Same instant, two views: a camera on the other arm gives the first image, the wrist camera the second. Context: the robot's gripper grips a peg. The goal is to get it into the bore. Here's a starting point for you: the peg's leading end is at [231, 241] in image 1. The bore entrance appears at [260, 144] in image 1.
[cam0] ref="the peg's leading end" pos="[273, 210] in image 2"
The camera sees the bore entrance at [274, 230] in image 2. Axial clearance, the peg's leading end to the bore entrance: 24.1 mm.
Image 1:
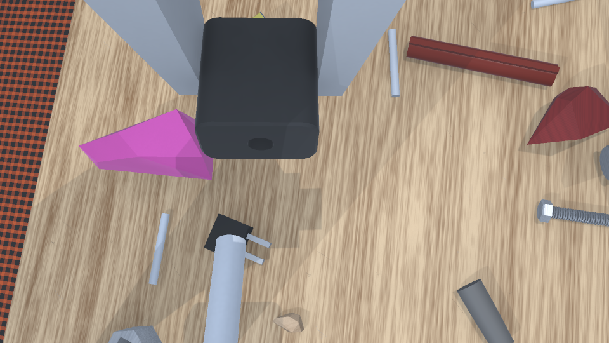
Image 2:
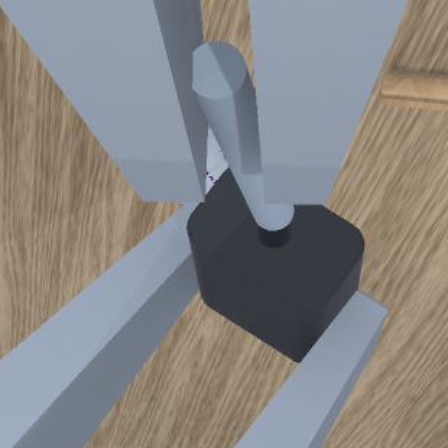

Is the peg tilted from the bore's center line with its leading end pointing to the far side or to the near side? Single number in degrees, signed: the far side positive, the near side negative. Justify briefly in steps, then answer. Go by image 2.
If it were straight, the peg would be seen about 26° from end-on
It's seen about 16° from end-on
Its rear end leans 26 - 16 = 10° to the near side, so its leading end points to the far side
So: 10
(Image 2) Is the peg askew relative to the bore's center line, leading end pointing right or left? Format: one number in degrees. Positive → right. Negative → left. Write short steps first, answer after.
Leading end at [273, 210]
30 mm back along its center line: [244, 138]
If it were straight, that would be at [269, 92]
The difference has a component of 26.7 px left
At about 9.07 px/mm, that's 26.7 / 9.07 = 2.9 mm
Its rear end leans asin(2.9 / 30) = 6° that way, so its leading end points right
So: 6
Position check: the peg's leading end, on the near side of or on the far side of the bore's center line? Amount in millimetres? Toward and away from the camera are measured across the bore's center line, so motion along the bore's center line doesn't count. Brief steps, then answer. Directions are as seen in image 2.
Image 2: leading end at [273, 210], bore at [274, 230]
Image 1: leading end at [231, 241], bore at [260, 144]
Let g be the gap along the axis, d the offset away from image 2's camera, and s the offset to the right in image 2
s ≈ 0.0 mm
In image 2 it looks 2.8 mm out along the axis: 0.42 g + 0.91 d = 2.8
In image 1 it looks 18.6 mm out along the axis: 0.89 g + 0.35 d + 0.29 s = 18.6
Solving: g = 24.1 mm, d = -8.0 mm
So: 8.0 mm to the near side
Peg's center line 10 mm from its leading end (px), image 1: [225, 292]
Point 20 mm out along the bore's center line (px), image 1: [258, 231]
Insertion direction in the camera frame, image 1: [-0.01, -0.91, 0.41]
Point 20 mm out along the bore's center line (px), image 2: [272, 171]
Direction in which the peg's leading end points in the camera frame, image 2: [0.03, 0.10, 0.99]
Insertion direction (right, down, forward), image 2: [-0.06, 0.29, 0.96]
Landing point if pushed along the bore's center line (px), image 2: [275, 277]
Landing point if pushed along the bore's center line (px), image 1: [236, 129]
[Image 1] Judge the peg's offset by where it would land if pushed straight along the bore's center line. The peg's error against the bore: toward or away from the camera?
Toward
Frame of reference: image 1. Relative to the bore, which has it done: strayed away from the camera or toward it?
toward
